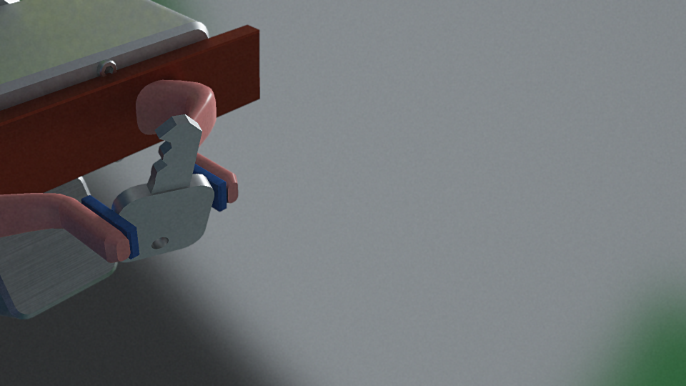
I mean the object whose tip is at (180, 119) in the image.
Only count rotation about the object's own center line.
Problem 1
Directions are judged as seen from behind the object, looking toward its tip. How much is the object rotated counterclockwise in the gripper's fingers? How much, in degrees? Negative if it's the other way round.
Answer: 16
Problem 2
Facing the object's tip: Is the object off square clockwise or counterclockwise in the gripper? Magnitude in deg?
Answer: clockwise, 16 deg
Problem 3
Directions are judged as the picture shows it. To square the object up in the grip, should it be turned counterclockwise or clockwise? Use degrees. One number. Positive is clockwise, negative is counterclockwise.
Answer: -16
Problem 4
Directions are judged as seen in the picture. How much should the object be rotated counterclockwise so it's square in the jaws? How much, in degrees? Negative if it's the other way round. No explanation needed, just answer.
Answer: 16
